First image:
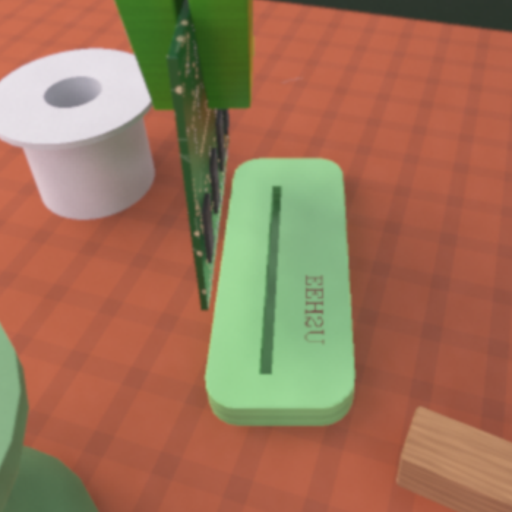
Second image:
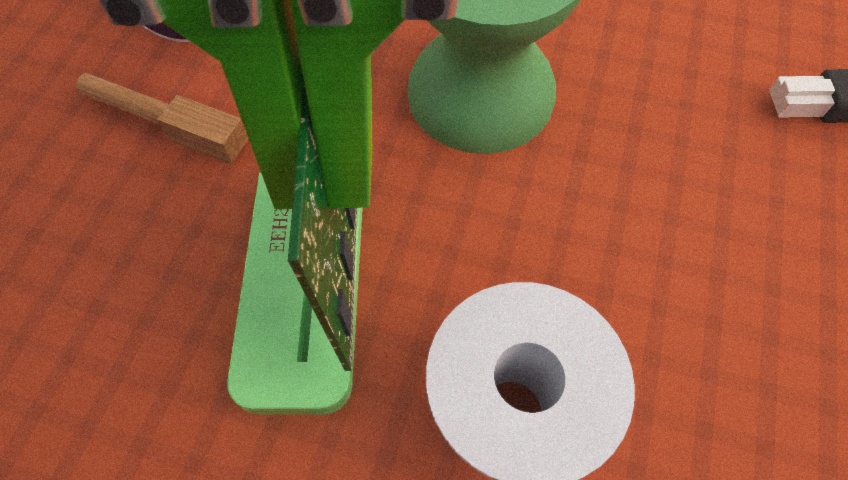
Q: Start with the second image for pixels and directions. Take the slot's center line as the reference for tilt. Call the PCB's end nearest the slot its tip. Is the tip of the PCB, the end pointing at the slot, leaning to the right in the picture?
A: Yes
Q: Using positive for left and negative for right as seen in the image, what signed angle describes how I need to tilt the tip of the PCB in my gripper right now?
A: 1.8°
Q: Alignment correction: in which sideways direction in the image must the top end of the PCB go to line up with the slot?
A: Right
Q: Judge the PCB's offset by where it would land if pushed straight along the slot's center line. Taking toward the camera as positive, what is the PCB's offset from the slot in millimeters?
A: 10.4 mm
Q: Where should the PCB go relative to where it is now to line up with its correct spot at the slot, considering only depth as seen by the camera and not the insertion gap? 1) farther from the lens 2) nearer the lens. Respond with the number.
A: 1
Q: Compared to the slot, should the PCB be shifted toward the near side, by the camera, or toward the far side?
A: Toward the far side, 10.4 mm.
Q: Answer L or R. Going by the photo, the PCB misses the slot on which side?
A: R
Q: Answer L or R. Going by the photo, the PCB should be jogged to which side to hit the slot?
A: L
